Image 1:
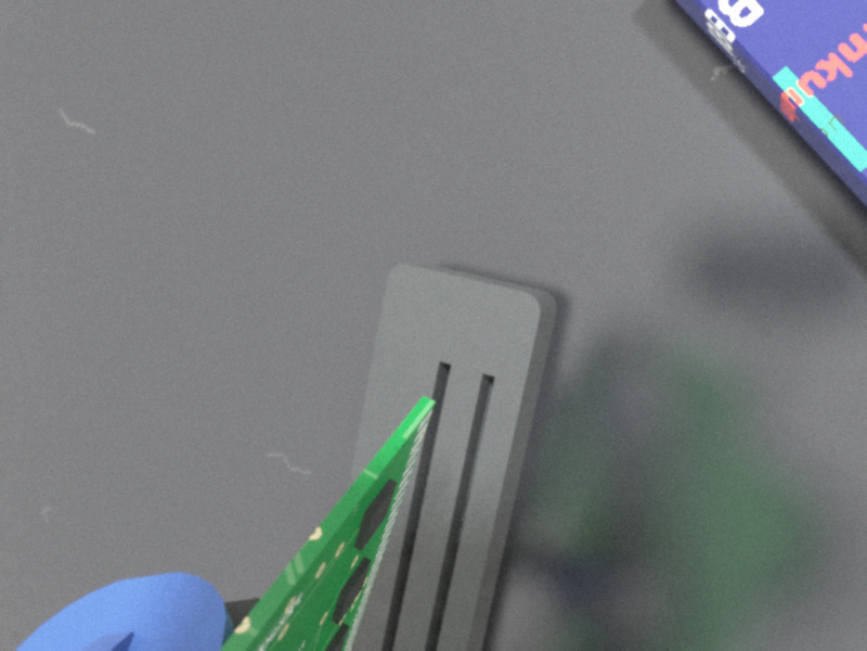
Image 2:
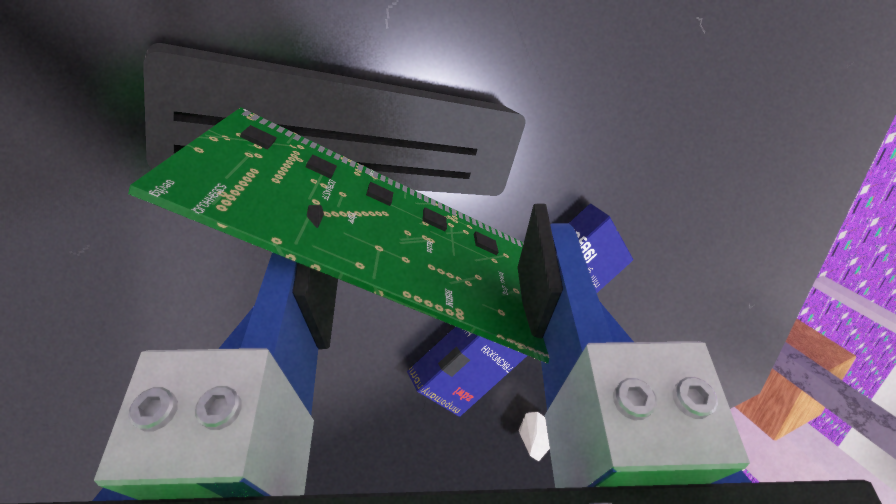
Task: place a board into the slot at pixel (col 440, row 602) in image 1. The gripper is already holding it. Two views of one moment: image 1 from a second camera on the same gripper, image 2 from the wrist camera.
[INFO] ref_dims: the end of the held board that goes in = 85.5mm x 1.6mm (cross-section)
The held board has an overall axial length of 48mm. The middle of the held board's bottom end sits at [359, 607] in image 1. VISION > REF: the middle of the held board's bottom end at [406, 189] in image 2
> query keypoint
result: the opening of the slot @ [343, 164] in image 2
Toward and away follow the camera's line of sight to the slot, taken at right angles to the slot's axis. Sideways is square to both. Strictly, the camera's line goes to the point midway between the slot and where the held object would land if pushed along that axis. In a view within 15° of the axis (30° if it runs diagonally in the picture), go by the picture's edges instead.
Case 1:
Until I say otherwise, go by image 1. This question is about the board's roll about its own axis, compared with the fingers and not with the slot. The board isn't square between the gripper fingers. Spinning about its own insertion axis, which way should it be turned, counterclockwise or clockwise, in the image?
counterclockwise
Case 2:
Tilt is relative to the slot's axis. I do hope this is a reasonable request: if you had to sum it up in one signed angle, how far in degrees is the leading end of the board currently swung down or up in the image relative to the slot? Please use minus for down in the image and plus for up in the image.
+13°
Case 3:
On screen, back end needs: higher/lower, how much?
Higher, 13°
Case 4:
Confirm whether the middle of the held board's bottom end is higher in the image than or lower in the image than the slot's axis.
higher
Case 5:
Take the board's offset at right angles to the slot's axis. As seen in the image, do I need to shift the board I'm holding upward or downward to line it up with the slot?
downward
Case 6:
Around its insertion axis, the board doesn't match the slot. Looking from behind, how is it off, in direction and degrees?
Clockwise by 14°
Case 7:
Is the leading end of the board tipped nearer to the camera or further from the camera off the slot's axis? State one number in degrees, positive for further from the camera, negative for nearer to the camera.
-18
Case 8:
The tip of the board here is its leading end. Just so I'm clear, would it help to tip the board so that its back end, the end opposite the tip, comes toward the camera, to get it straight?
Yes
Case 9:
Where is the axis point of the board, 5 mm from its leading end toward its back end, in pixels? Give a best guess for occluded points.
[342, 633]
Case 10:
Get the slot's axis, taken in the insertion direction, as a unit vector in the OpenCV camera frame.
[0.39, -0.06, 0.92]
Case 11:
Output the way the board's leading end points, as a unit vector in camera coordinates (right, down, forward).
[0.40, -0.44, 0.80]
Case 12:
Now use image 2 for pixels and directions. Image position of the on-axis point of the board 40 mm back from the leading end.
[398, 273]
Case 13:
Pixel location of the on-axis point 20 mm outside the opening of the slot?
[363, 192]
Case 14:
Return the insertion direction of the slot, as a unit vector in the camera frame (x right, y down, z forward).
[-0.42, -0.50, 0.76]
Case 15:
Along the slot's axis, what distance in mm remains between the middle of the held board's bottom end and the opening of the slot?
26.2 mm
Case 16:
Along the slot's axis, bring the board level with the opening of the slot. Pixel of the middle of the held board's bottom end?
[375, 153]
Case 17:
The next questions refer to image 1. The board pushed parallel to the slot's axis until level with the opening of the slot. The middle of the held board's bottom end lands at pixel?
[429, 548]
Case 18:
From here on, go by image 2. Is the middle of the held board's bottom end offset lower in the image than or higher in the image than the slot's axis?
higher
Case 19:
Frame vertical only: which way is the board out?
Toward the top
